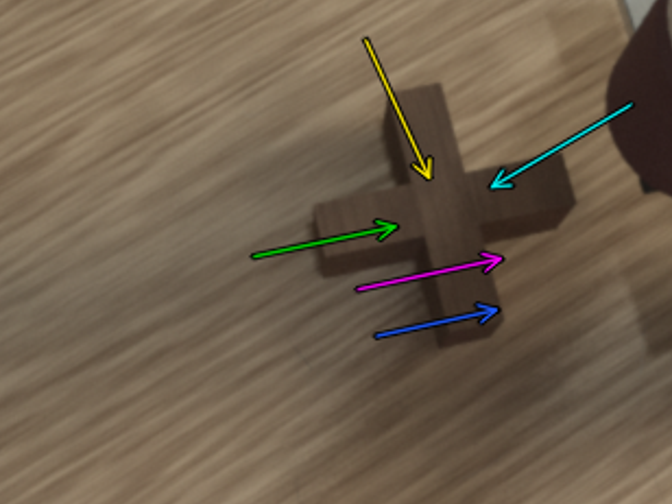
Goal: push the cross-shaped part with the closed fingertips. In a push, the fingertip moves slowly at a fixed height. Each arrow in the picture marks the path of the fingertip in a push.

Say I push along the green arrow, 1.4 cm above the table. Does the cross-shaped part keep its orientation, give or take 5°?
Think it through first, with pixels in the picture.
The push goes from (253, 256) to (395, 226).
In the picture, it goes mostly right.
The center of mass is at (439, 217).
The push's line passes through the center of mass.
Pushing right, through the center of mass, slides it with almost no turn.
Answer: Yes.
